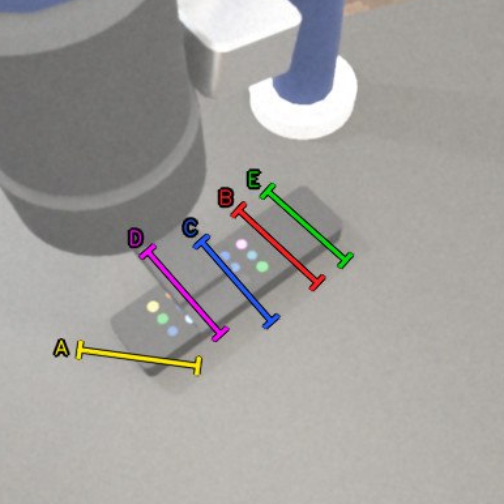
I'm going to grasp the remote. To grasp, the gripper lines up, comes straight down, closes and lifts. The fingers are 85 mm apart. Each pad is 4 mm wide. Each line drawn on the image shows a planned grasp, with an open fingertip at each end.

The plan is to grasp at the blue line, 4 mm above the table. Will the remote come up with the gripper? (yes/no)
yes
